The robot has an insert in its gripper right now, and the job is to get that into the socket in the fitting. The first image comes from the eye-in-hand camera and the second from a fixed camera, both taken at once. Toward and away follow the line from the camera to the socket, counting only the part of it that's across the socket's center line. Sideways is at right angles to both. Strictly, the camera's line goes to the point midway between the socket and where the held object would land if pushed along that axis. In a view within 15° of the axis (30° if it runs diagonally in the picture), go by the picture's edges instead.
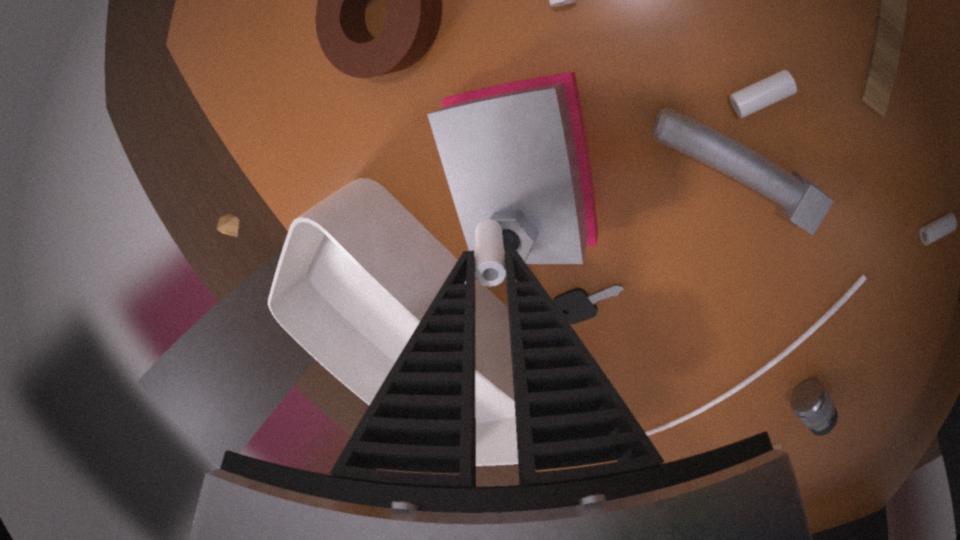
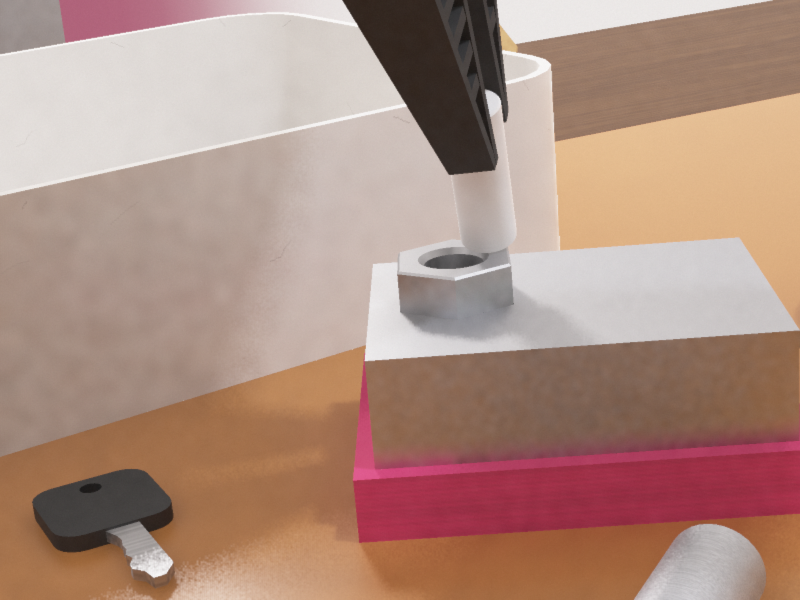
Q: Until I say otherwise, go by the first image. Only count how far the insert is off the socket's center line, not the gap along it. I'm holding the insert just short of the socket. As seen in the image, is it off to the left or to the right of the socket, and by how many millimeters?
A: To the left, 8.5 mm
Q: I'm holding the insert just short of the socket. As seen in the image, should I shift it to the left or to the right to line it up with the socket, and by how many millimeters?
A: To the right, 8.5 mm
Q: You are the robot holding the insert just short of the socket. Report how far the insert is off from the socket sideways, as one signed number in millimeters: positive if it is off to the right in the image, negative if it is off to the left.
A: -8.5 mm
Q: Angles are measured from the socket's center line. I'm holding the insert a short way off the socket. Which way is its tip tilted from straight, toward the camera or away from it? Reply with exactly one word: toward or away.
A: away
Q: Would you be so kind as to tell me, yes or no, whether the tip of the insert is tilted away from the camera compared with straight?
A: Yes
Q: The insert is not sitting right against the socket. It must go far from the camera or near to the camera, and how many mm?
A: Far from the camera, by 1.3 mm.
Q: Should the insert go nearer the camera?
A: No
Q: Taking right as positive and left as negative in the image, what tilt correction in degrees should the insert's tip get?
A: 18°
